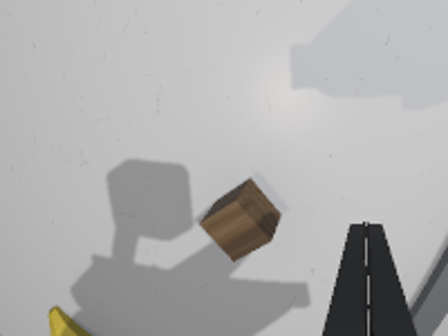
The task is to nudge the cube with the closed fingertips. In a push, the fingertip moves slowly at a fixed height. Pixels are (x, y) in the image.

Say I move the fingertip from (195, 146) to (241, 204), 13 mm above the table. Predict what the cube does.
It slides, and turns clockwise by about 25° (seen from above).
